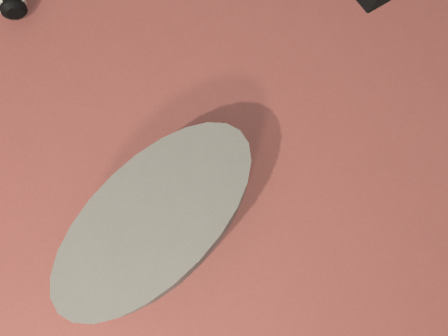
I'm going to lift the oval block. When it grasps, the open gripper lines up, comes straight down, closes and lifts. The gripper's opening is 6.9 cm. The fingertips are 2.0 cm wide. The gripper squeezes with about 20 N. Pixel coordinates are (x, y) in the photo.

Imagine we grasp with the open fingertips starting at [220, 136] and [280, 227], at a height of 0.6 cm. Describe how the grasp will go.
A finger hits the oval block on the way in.
